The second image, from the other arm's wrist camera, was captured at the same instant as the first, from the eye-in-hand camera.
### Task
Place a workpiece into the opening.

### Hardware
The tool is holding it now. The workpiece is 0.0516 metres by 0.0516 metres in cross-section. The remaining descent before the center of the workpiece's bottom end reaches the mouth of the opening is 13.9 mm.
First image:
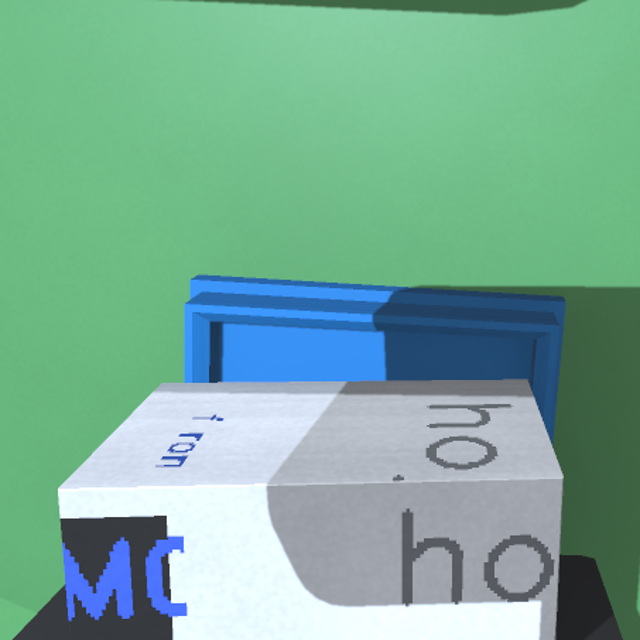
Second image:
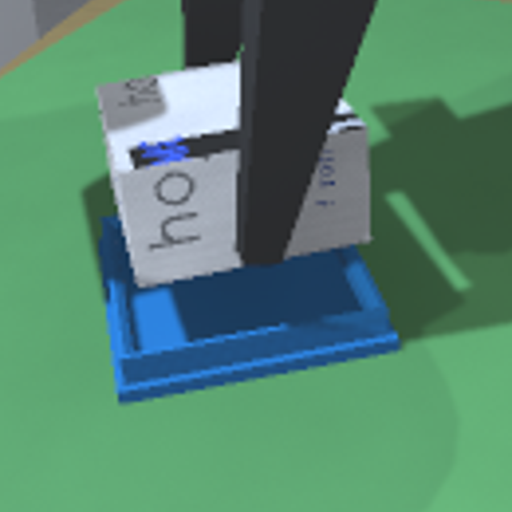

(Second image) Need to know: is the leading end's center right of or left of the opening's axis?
Right

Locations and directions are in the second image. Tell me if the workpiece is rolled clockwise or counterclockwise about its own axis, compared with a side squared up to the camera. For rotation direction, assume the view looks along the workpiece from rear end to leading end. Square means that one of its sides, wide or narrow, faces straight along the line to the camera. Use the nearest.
Counterclockwise

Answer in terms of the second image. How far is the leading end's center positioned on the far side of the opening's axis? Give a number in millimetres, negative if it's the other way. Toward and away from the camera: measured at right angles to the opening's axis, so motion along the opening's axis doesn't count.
-0.2

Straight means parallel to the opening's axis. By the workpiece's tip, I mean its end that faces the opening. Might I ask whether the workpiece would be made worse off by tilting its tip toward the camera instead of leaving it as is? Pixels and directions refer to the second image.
Yes

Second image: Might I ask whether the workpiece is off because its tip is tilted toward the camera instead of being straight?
Yes

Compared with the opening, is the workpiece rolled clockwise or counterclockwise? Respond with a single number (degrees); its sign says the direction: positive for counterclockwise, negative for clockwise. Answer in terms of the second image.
3

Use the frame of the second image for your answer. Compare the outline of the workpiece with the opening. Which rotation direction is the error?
Counterclockwise
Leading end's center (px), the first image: x=350, y=544
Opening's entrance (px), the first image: x=366, y=486
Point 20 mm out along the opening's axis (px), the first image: x=346, y=564
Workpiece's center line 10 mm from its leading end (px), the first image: x=342, y=590
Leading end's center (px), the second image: x=231, y=210
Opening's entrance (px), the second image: x=231, y=259
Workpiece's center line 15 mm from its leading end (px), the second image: x=225, y=152
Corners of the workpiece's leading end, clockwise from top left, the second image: x=112, y=185, x=306, y=149, x=371, y=241, x=138, y=288
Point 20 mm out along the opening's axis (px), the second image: x=224, y=188
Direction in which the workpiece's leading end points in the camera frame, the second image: [0.03, 0.82, 0.57]
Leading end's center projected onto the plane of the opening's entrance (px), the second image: x=236, y=259
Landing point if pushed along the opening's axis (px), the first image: x=364, y=492
